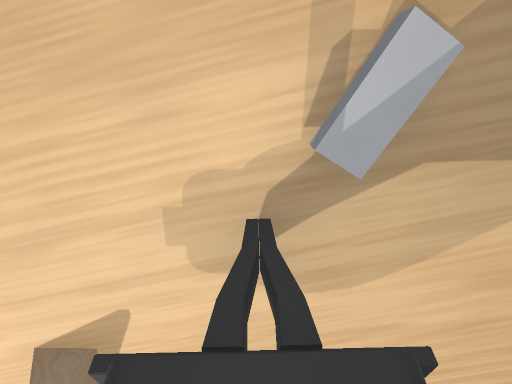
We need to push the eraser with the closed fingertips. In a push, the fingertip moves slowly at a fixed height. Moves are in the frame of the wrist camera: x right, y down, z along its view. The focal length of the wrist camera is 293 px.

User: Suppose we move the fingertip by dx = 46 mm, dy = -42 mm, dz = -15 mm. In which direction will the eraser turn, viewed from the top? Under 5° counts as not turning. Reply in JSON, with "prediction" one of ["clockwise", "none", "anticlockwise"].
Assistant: {"prediction": "anticlockwise"}

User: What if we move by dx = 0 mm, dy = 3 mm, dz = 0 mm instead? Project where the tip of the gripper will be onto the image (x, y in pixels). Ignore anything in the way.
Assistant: [258, 238]

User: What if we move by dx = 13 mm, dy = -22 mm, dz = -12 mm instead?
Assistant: [288, 186]

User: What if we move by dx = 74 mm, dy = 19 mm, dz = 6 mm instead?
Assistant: [402, 266]
